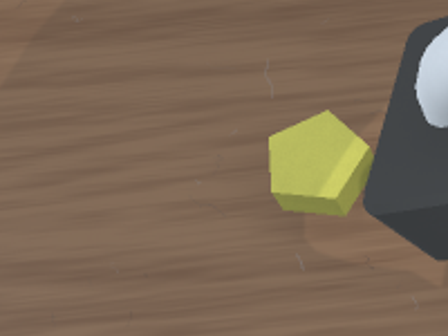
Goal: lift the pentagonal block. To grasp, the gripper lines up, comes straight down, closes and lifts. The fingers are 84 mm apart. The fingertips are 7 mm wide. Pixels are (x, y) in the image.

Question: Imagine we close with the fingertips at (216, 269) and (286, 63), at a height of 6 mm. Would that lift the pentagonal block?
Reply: No.
